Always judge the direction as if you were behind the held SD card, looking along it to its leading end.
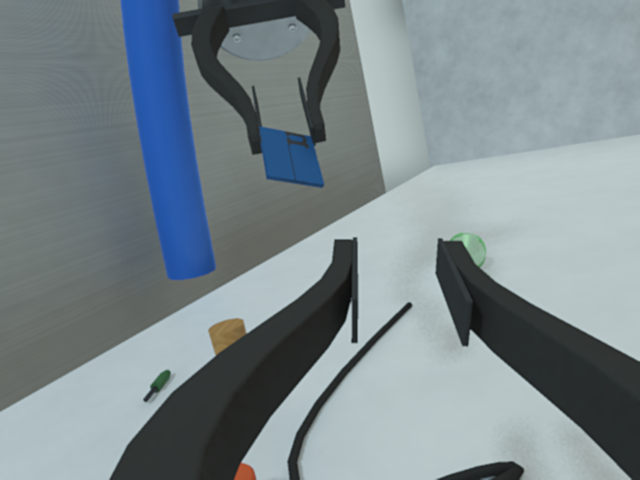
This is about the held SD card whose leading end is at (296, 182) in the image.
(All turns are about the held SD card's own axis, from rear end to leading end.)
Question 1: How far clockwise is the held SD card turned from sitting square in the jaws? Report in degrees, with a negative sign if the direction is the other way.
-26
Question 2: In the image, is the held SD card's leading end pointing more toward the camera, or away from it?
toward
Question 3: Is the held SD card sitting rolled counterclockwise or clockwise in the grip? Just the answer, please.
counterclockwise
